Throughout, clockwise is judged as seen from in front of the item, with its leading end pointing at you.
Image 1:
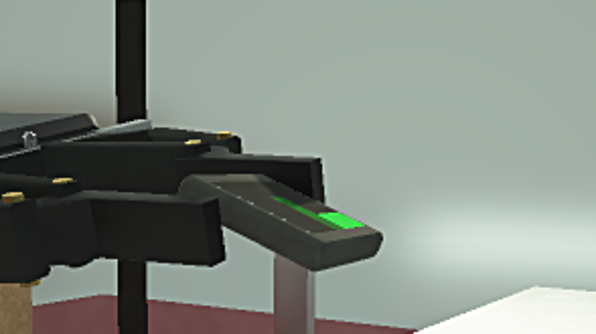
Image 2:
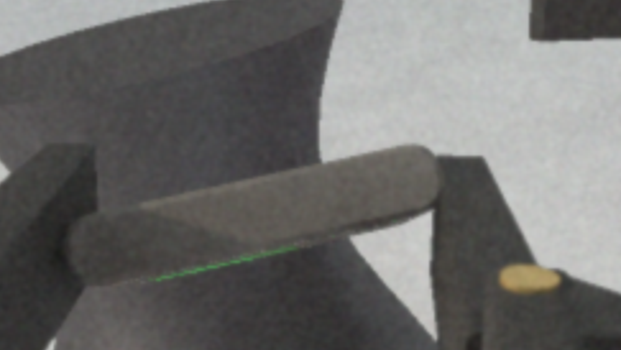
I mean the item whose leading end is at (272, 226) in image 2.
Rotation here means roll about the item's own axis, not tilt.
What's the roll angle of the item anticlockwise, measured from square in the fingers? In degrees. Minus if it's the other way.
-15

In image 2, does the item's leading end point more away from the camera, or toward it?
away
